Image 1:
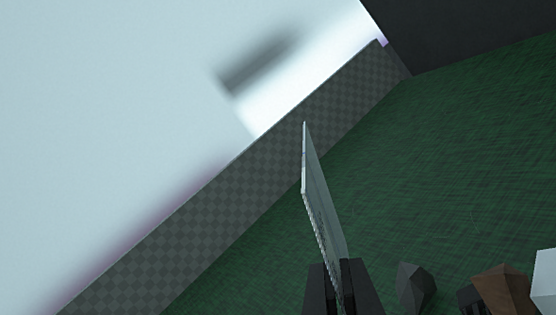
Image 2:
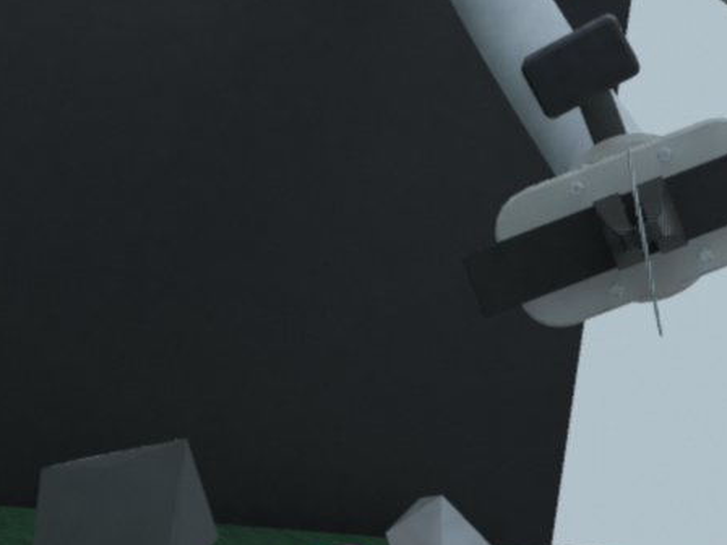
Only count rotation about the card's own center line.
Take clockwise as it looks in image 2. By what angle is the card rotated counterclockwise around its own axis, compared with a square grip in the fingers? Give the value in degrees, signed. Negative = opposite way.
-11
